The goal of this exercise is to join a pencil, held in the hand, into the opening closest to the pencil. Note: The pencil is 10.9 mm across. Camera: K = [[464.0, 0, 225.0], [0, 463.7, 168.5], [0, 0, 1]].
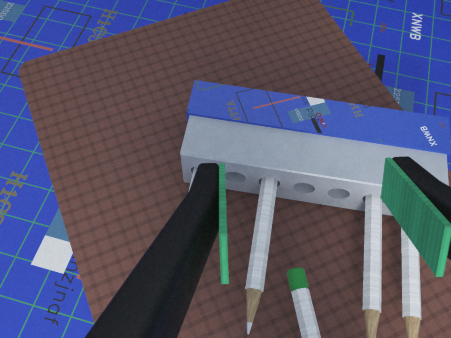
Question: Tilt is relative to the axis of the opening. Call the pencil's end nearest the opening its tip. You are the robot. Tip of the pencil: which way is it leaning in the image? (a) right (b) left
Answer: b
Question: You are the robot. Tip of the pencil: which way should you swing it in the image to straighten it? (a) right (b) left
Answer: a
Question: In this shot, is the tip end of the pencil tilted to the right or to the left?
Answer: It's tilted to the left.
